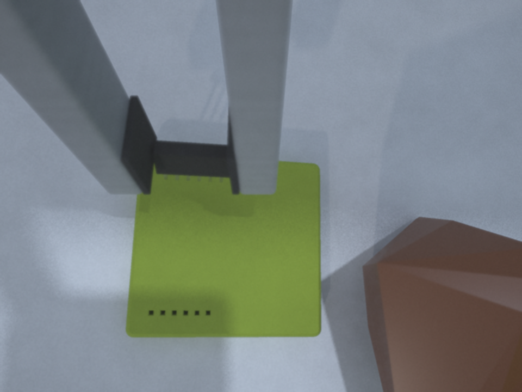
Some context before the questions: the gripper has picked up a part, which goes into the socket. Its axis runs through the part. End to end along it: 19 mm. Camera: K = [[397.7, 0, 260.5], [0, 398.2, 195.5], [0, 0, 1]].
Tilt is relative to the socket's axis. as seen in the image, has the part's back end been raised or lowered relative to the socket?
it's been raised.
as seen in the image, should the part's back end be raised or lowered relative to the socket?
it should be lowered.
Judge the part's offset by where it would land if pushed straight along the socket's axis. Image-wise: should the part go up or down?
Down
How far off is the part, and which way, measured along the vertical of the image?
41.7 mm toward the top
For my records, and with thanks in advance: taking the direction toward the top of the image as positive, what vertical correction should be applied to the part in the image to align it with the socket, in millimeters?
-41.7 mm
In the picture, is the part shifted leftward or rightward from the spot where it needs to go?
It's shifted rightward.
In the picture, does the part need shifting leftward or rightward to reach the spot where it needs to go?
It needs shifting leftward.
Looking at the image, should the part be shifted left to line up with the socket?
Yes
